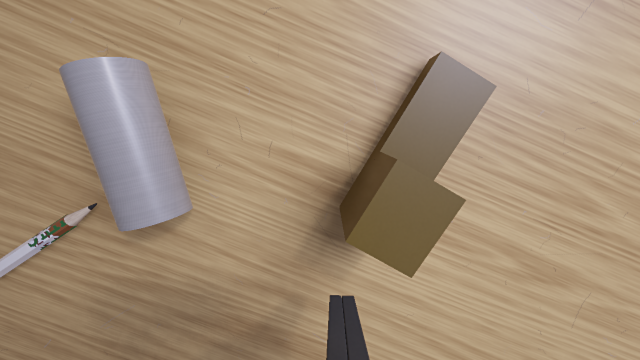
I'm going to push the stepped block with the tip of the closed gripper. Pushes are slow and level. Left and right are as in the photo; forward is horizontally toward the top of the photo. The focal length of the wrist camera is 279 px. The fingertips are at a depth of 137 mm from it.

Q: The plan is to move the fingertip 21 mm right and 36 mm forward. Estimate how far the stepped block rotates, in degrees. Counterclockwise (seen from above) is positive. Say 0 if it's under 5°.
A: 0

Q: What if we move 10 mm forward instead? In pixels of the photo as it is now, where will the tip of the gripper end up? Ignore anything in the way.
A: [341, 289]

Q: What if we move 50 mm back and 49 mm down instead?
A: [335, 327]

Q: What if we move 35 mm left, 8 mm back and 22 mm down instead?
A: [277, 296]

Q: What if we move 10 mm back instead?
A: [341, 325]

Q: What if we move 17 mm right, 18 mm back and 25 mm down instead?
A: [366, 308]

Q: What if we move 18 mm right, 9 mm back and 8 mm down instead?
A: [374, 314]

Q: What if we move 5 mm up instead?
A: [342, 315]
